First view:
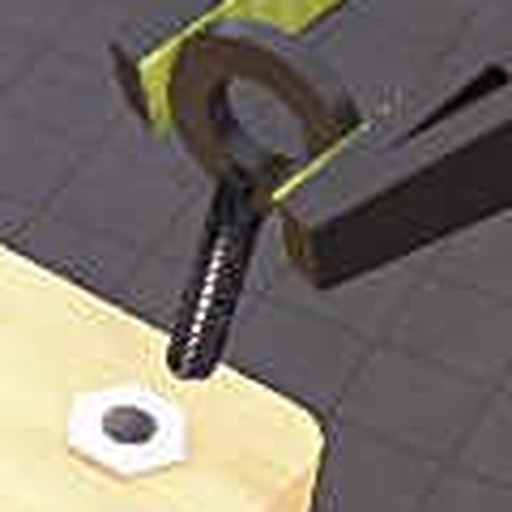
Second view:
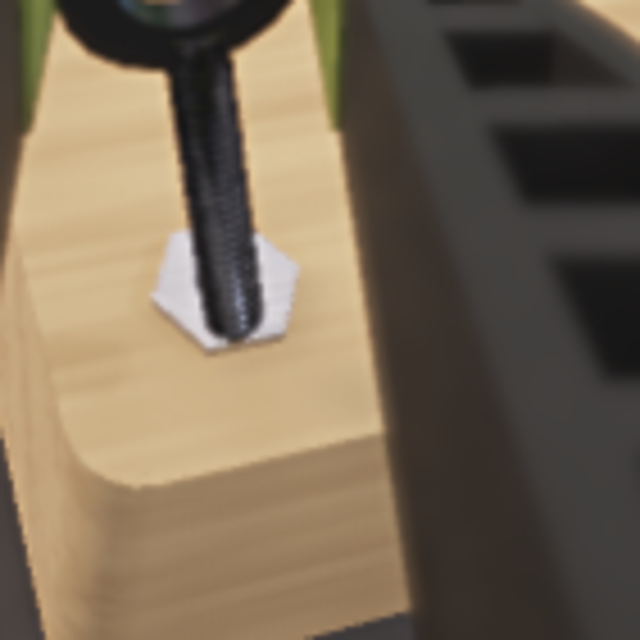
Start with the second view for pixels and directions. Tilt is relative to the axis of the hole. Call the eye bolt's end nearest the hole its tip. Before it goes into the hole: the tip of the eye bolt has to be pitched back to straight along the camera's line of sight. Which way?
Away from the lens

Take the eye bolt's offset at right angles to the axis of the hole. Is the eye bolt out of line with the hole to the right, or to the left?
right

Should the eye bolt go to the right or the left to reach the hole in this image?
The left

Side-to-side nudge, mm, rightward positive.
-1 mm

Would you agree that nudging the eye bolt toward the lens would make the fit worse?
Yes

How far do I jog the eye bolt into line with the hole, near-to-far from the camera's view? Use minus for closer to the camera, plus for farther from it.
+7 mm

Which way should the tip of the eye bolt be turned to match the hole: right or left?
Left

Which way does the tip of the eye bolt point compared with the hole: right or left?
Right

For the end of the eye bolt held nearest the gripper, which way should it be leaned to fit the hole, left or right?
right
